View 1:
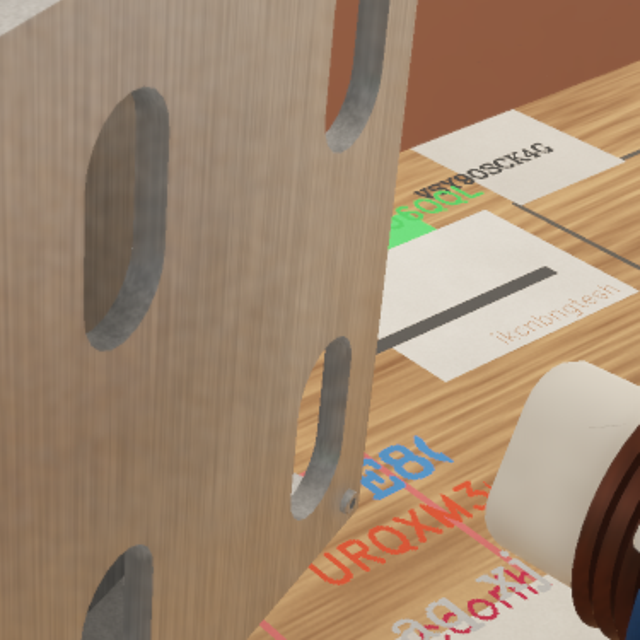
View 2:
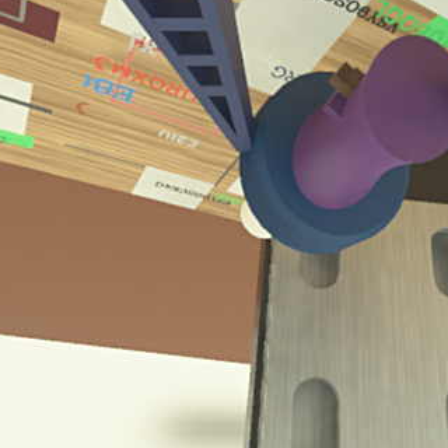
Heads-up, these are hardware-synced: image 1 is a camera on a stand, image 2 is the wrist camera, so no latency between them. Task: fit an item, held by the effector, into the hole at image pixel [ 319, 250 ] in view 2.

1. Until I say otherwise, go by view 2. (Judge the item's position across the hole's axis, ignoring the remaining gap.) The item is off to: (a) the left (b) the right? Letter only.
a
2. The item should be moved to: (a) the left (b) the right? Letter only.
b
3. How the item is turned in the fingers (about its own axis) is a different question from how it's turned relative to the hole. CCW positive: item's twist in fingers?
-31°
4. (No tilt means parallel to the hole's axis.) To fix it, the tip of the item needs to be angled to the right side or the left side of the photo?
It needs to be angled to the right side.
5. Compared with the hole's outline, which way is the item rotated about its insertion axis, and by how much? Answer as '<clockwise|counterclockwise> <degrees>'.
clockwise 28
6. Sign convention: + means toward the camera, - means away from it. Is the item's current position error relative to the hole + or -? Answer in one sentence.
The error is -.
